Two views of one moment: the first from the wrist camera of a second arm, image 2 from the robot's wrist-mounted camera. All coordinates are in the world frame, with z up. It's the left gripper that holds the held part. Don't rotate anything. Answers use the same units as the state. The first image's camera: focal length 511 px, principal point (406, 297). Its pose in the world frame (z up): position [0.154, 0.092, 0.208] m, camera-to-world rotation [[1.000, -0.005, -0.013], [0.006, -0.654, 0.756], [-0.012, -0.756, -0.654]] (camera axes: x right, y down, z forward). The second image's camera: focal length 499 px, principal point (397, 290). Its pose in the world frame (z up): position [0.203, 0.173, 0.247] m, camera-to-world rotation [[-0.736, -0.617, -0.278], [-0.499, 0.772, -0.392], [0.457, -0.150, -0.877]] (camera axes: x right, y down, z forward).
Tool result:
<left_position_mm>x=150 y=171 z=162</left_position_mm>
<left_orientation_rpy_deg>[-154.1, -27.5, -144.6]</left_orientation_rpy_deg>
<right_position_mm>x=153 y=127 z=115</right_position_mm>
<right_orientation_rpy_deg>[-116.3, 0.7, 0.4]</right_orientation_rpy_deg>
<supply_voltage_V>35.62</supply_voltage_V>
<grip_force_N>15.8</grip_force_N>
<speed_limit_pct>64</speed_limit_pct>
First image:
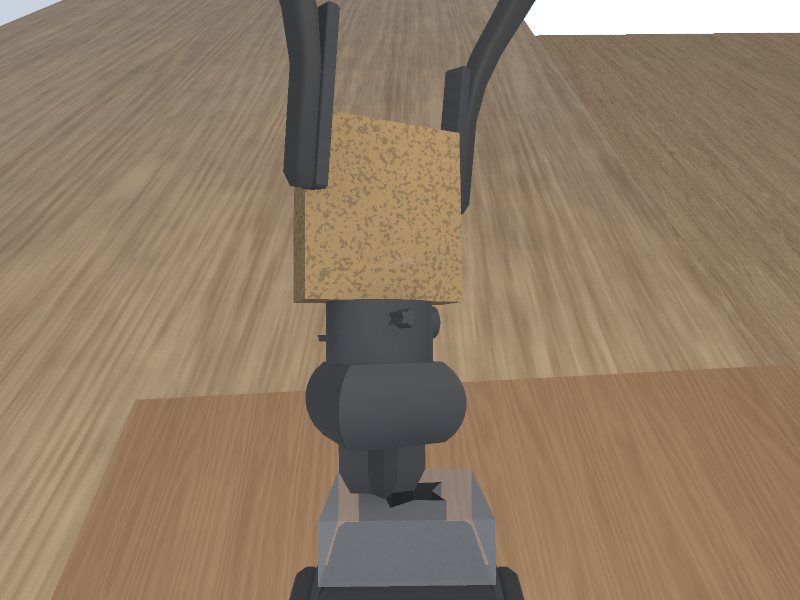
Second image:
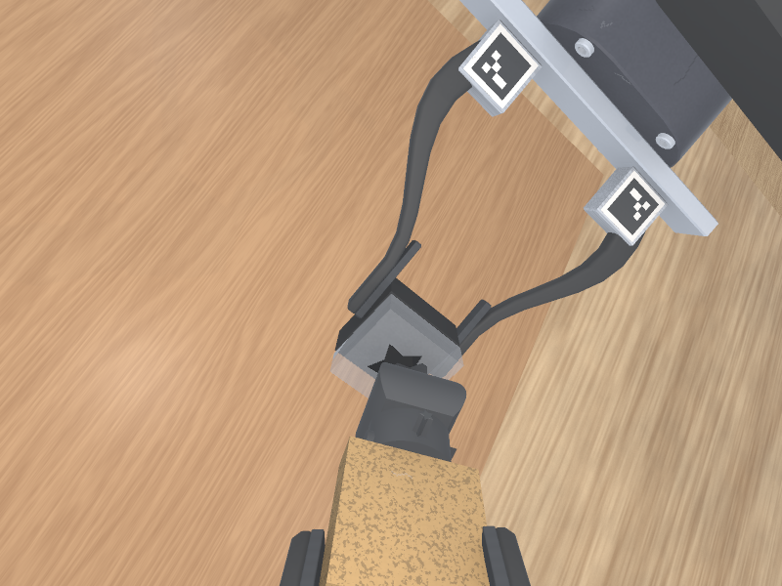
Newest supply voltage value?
35.62 V
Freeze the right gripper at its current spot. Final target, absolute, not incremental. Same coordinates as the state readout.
x=153 y=127 z=115
